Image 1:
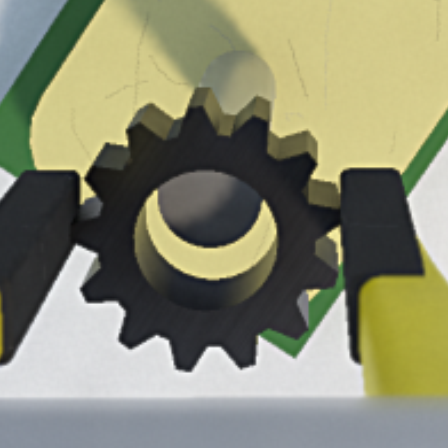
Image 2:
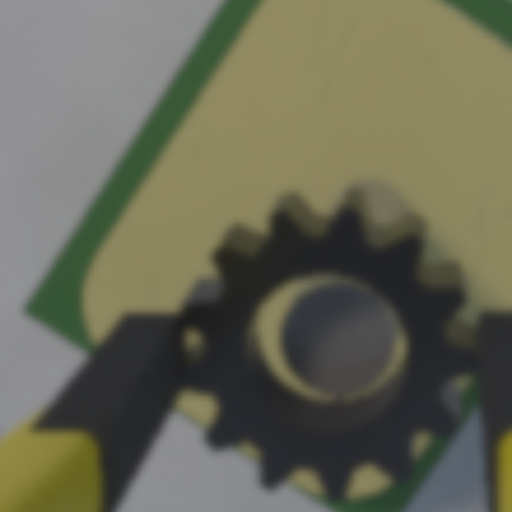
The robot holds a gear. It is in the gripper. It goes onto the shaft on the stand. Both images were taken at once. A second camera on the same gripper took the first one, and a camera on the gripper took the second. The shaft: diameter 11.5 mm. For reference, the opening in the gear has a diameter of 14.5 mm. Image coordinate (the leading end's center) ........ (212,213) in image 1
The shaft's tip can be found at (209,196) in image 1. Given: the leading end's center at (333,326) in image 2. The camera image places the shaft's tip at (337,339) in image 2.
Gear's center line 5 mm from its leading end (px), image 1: (209,227)
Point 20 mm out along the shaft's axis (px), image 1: (194,256)
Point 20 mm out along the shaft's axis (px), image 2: (321,406)
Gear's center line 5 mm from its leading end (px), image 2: (329,341)
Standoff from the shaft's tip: 1.0 mm
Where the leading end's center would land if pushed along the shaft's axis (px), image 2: (334,324)
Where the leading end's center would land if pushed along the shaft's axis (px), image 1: (213,211)
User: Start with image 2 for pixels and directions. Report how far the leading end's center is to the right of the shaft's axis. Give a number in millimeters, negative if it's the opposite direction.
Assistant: -0.7
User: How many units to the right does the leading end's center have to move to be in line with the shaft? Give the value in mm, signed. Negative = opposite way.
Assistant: +0.7
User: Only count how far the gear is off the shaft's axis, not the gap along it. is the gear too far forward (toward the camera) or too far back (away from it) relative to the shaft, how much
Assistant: too far forward, 1.5 mm
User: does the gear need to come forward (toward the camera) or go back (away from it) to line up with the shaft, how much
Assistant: back, 1.5 mm
